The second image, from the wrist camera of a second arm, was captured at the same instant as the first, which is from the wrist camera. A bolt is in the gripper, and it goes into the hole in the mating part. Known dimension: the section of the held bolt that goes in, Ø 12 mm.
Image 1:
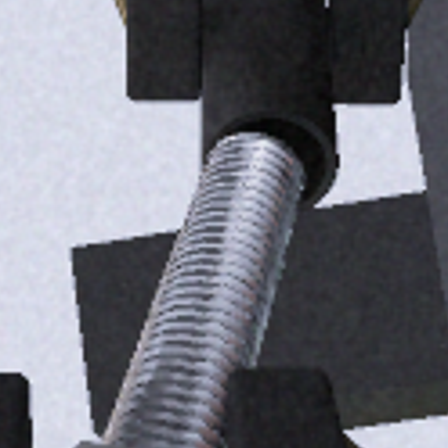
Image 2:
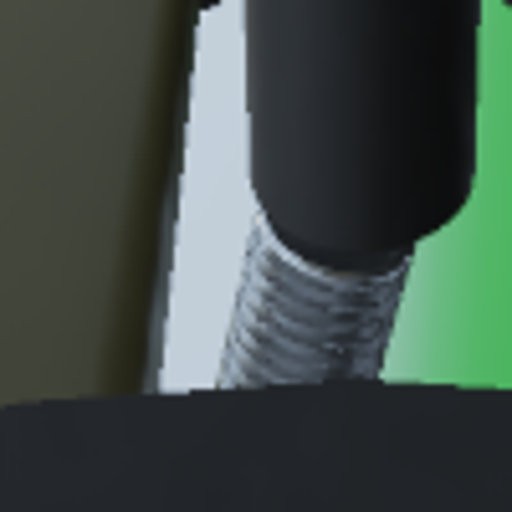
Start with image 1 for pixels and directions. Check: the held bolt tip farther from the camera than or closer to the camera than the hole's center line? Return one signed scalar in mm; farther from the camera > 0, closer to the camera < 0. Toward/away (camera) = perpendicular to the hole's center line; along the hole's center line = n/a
-1.1
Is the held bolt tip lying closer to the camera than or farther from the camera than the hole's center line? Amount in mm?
1.1 mm closer
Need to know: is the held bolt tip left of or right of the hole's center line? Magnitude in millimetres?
1.6 mm left
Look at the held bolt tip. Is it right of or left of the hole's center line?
left
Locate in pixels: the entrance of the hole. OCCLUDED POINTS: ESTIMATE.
[269, 166]
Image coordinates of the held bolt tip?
[255, 173]
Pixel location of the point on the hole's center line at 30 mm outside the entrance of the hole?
[274, 329]
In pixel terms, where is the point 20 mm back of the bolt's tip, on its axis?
[221, 278]
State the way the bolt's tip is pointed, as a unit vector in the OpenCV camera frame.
[0.22, -0.63, 0.75]
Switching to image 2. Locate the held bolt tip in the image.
[339, 215]
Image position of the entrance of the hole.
[362, 173]
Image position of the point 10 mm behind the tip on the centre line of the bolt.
[314, 312]
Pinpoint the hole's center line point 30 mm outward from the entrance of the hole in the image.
[362, 459]
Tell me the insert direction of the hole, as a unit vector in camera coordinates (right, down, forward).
[0.00, -0.85, -0.53]
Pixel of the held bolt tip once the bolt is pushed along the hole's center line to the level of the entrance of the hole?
[338, 183]
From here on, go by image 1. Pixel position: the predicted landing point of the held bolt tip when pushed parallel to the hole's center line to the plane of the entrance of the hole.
[255, 158]
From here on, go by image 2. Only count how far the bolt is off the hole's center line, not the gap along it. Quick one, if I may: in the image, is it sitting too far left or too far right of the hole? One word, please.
left
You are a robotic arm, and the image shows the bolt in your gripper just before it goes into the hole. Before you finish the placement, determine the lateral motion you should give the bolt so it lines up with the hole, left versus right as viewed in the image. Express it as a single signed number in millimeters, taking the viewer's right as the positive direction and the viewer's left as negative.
+1.6 mm
